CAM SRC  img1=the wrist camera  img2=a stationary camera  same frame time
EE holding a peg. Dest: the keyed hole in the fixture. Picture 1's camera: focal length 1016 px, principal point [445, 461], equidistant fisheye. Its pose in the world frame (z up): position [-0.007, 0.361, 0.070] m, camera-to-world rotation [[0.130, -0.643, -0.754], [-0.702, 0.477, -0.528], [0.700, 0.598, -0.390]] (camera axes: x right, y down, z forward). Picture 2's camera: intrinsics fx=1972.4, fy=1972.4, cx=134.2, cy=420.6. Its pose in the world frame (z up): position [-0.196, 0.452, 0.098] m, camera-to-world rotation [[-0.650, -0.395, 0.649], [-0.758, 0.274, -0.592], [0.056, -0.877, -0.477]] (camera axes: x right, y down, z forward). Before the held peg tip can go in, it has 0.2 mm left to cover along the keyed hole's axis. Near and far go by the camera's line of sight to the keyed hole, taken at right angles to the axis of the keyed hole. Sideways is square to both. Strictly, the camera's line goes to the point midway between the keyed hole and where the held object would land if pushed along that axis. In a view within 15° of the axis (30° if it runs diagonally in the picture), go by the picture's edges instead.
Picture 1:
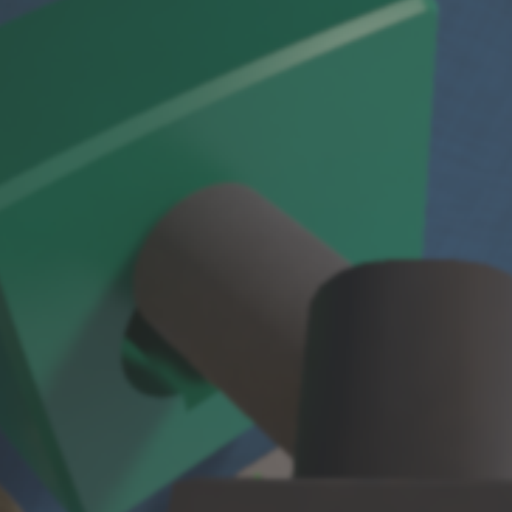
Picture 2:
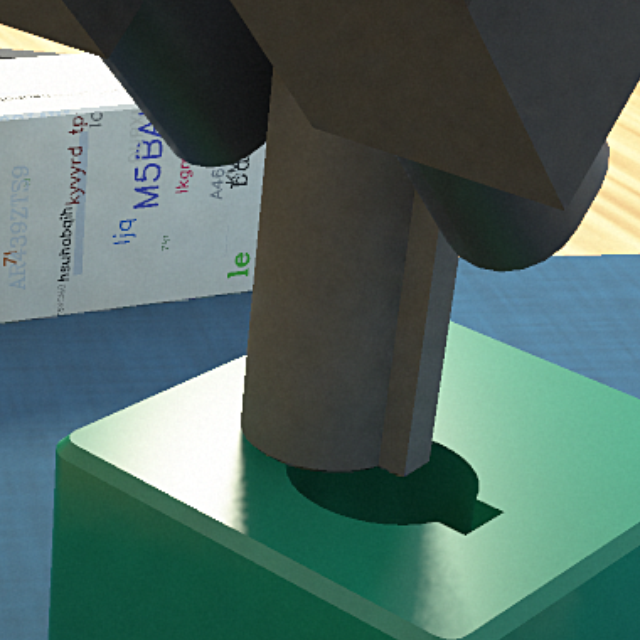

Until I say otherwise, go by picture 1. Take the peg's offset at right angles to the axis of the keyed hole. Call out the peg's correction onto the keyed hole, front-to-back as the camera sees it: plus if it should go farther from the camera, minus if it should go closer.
+7.4 mm
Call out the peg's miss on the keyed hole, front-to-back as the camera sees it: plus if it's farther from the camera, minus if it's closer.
-7.4 mm
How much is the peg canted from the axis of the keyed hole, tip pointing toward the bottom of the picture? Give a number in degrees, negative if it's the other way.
0
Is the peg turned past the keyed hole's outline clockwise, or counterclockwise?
counterclockwise
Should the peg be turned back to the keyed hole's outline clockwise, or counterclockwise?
clockwise
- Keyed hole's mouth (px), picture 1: [195, 324]
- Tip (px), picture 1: [200, 255]
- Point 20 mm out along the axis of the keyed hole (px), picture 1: [309, 429]
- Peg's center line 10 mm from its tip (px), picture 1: [257, 304]
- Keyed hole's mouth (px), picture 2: [382, 474]
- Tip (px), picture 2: [323, 433]
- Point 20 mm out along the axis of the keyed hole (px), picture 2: [406, 296]
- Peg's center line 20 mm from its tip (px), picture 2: [343, 259]
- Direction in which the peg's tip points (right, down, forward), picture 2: [-0.06, 0.88, 0.48]
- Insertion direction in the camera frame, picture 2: [-0.06, 0.88, 0.48]
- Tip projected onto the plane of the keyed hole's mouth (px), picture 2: [323, 434]
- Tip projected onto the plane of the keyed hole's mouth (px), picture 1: [200, 254]
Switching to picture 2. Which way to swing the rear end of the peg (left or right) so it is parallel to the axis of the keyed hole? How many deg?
0°
